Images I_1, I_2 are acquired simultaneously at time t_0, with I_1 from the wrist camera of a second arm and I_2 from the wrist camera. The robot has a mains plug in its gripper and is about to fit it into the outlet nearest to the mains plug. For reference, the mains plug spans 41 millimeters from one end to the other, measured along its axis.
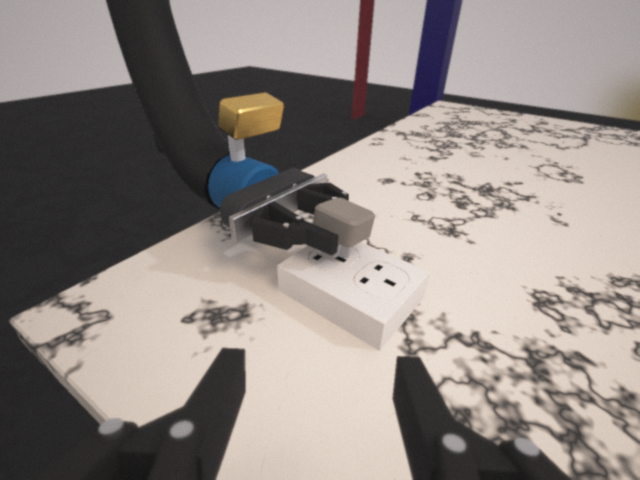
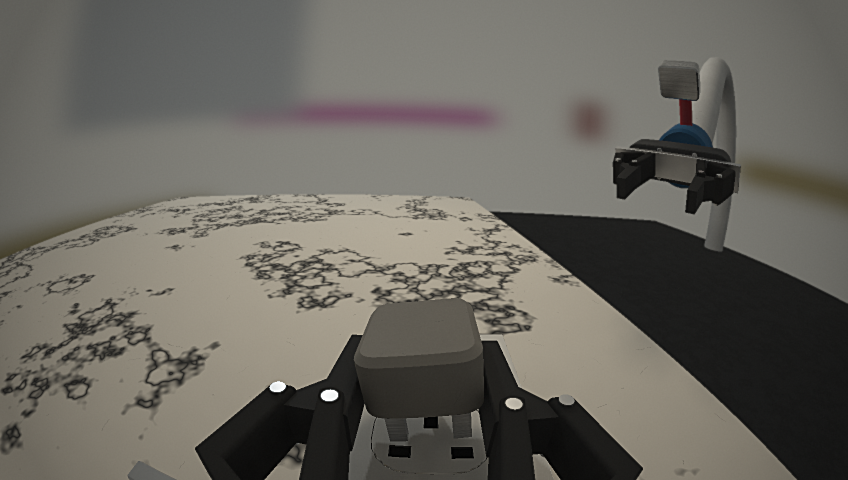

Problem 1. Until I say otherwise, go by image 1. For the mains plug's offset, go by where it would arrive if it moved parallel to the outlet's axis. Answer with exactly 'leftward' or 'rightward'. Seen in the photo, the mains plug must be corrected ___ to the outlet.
leftward
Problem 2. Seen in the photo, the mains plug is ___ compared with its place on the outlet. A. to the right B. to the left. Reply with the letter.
A
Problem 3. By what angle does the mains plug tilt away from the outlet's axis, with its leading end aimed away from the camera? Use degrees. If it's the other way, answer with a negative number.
-5
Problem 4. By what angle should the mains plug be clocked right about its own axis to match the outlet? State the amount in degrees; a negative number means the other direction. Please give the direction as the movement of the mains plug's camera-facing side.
1
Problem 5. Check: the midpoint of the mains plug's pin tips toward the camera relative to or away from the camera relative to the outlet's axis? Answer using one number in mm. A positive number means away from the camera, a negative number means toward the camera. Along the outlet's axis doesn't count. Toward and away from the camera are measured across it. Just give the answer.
-1.6
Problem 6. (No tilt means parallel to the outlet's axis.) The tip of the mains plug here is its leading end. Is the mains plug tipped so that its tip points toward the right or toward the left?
Its tip points toward the left.
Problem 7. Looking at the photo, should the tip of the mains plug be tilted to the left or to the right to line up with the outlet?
To the right.
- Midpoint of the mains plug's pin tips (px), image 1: [337, 252]
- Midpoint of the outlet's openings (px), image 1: [333, 255]
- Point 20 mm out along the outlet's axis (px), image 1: [335, 236]
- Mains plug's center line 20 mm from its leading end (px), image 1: [341, 232]
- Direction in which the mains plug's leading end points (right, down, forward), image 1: [-0.15, 0.87, 0.47]
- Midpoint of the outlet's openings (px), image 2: [431, 433]
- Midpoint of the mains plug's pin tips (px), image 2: [431, 419]
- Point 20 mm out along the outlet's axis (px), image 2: [433, 396]
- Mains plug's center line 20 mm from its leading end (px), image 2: [425, 378]
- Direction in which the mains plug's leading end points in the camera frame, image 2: [0.11, 0.97, 0.21]
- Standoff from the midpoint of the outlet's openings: 4.9 mm
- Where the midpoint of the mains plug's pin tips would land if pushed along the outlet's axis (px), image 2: [430, 427]
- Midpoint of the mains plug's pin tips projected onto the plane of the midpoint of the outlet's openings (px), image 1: [336, 257]
